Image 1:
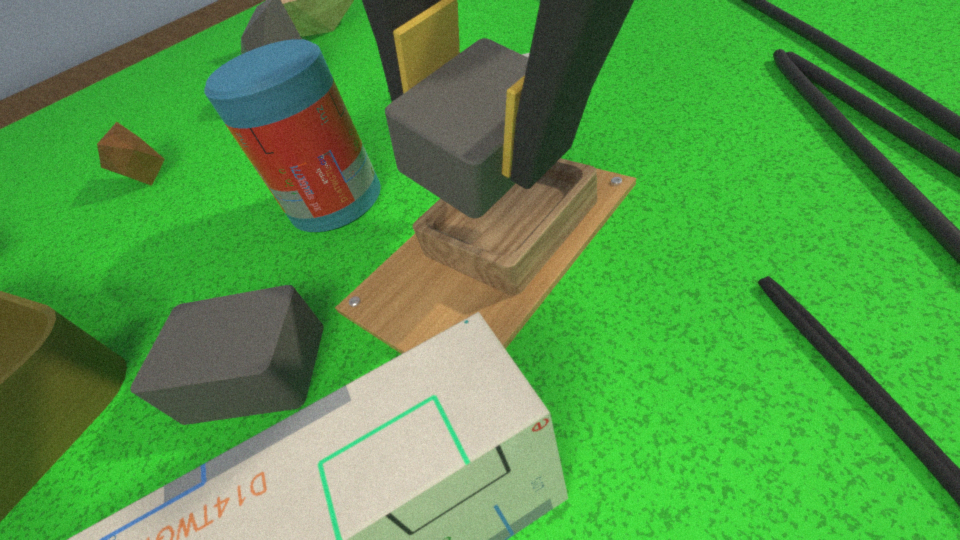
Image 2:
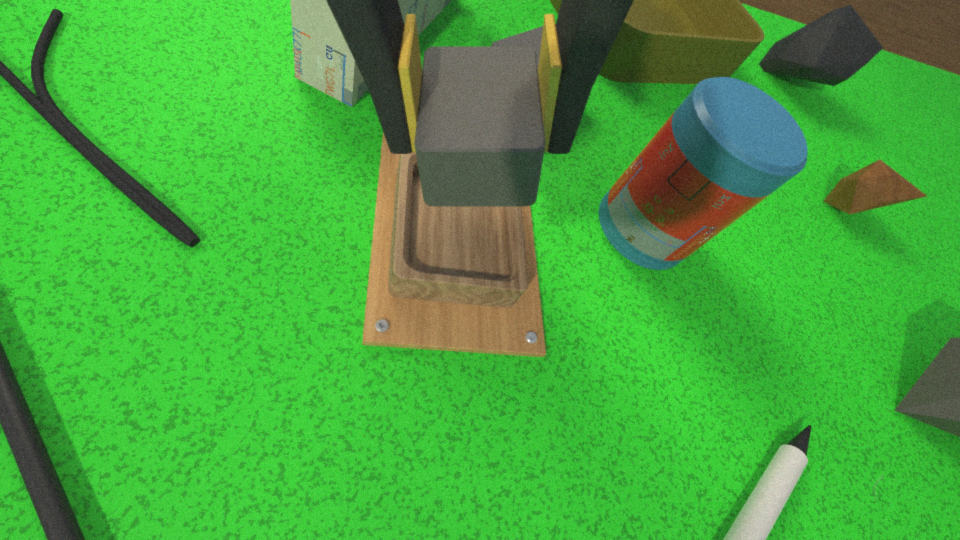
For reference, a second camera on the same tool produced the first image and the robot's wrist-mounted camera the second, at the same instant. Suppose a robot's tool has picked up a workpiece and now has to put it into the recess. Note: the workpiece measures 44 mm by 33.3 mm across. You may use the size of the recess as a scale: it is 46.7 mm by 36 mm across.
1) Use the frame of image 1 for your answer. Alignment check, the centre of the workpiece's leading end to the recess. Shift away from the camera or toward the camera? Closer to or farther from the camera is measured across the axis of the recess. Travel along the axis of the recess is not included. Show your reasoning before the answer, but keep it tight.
Image 1: bottom at (479, 153), recess at (504, 196)
Image 2: bottom at (480, 153), recess at (462, 213)
Let g be the gap along the axis, d the offset away from image 1's camera, and s the offset to the right in image 1
s ≈ -4.9 mm
In image 1 it looks 14.8 mm out along the axis: 0.79 g + 0.61 d + 0.01 s = 14.8
In image 2 it looks -2.7 mm across the axis (right is positive): 0.9 d - 0.43 s = -2.7
Solving: g = 22.9 mm, d = -5.3 mm
Final answer: Away

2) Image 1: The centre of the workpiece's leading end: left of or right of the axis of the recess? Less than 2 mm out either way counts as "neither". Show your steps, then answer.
Bottom at (479, 153), recess at (504, 196)
Gap along the axis ≈ 22.8 mm
Pushed straight in, it lands at (493, 208)
Its miss has a component of 13.7 px left
Scale that way ≈ 2.81 px/mm
Offset = 13.7 / 2.81 = 4.9 mm
Final answer: Left

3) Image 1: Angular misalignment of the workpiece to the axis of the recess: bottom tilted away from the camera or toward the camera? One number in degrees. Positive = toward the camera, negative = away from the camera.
-13

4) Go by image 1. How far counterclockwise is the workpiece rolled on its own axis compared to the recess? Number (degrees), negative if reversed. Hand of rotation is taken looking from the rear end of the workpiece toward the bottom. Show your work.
Across its bottom, its midline runs from (442, 131) to (520, 177)
Matched to the recess, that would run from (440, 132) to (521, 176)
So it's rolled about 2° clockwise
Final answer: -2

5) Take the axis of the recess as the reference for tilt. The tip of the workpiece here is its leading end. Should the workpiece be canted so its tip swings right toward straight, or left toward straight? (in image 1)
Right

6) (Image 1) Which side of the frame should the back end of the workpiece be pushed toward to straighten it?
Left
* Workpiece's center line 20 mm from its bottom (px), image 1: (479, 100)
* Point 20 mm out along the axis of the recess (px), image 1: (494, 149)
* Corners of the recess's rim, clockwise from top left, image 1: (426, 222), (502, 151), (581, 171), (506, 254)
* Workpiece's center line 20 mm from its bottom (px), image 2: (480, 100)
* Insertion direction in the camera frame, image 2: [-0.29, 0.48, 0.83]
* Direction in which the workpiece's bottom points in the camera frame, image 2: [0.00, 0.52, 0.85]
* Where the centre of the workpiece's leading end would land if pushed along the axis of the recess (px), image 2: (461, 197)

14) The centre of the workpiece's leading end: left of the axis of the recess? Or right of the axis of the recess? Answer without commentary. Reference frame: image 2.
Left
